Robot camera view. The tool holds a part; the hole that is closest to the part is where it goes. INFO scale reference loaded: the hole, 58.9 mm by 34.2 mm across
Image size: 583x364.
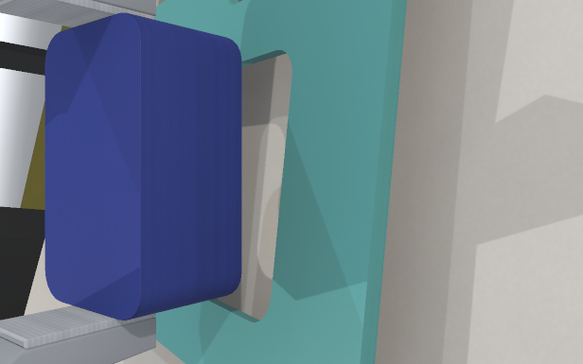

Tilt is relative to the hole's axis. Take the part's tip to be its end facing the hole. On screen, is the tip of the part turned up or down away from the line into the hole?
up

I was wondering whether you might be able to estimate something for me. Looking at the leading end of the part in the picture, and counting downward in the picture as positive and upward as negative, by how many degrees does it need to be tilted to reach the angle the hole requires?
+5.0°

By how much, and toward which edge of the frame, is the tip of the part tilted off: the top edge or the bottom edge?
5.0° toward the top edge

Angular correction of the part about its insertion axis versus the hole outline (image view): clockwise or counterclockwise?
clockwise

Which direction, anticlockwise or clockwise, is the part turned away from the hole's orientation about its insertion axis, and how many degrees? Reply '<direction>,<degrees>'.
anticlockwise,1.5

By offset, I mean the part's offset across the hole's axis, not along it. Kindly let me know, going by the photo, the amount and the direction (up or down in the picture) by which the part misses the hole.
Up, 2 mm

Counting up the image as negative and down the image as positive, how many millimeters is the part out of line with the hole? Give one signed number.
-2 mm

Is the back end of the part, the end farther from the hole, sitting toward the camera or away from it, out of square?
Toward the camera

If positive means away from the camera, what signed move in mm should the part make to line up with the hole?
-6 mm

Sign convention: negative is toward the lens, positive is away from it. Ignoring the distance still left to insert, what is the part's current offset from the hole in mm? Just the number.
6

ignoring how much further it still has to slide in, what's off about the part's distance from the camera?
it's too far
